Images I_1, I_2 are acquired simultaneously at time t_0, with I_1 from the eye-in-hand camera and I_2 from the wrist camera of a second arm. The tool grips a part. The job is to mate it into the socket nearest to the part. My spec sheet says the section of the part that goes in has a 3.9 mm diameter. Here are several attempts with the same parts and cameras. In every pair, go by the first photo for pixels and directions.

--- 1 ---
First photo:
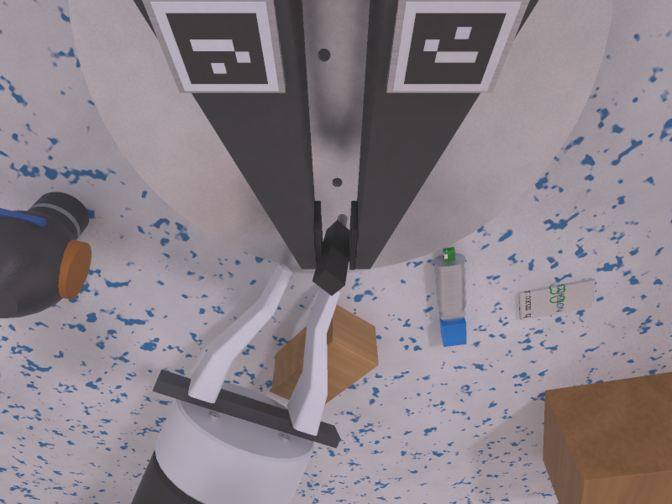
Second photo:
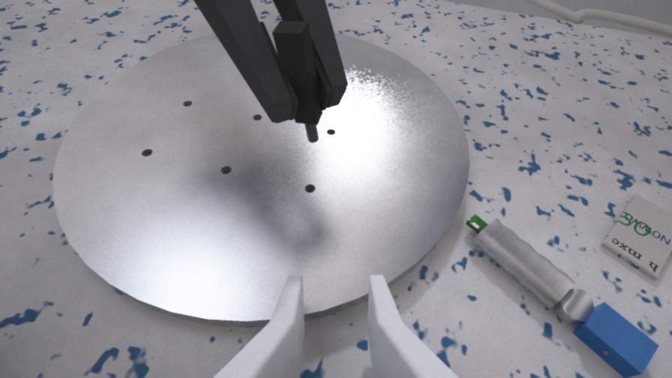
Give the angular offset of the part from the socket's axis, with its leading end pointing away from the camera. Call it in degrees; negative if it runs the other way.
4
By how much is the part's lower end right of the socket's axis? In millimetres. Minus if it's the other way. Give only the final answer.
2
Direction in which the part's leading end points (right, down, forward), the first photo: [0.12, -0.56, 0.82]

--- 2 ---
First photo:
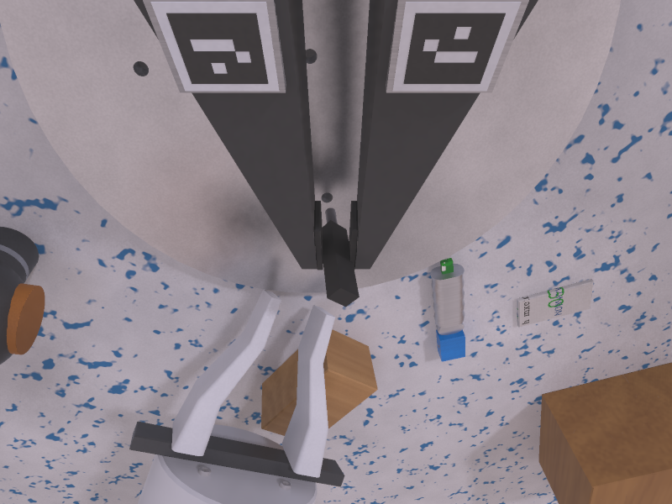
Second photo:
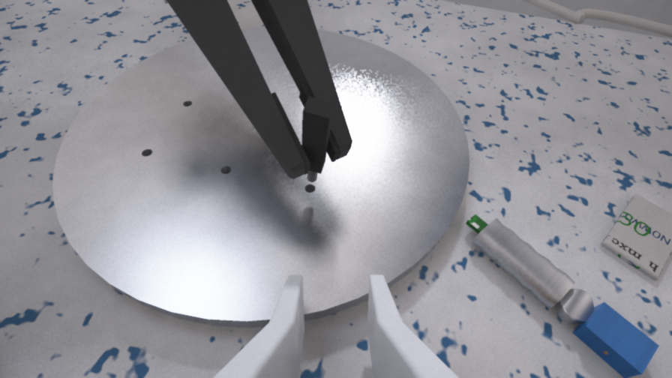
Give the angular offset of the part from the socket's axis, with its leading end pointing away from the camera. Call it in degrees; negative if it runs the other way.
-9
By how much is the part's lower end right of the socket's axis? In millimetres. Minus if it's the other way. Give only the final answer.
0
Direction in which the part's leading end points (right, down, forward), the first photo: [-0.11, -0.73, 0.68]

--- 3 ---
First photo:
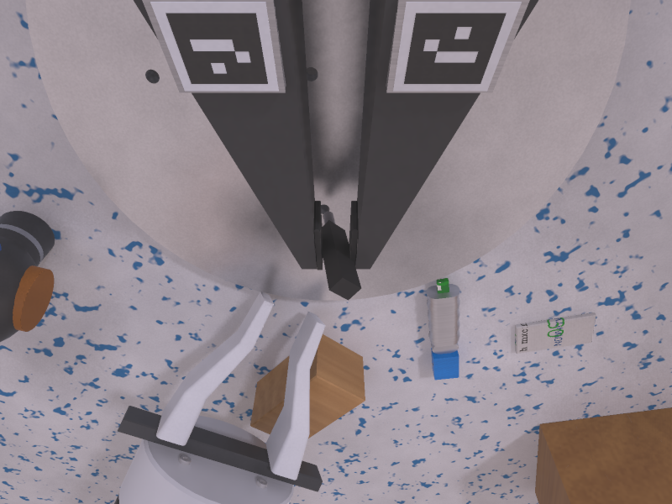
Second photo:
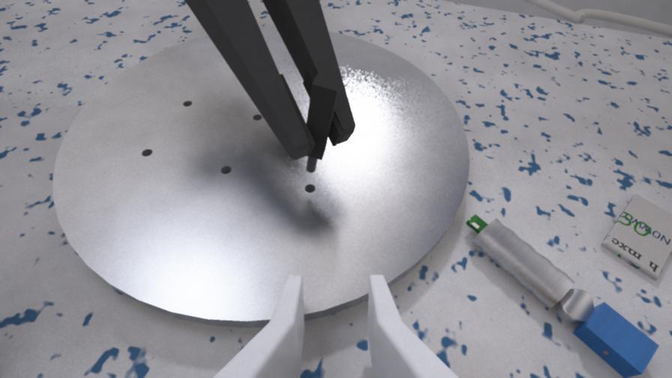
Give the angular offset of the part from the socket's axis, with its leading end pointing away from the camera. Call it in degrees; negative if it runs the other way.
-2
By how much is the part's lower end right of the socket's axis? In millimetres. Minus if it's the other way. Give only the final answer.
2
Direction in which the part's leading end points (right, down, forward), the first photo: [-0.15, -0.63, 0.76]
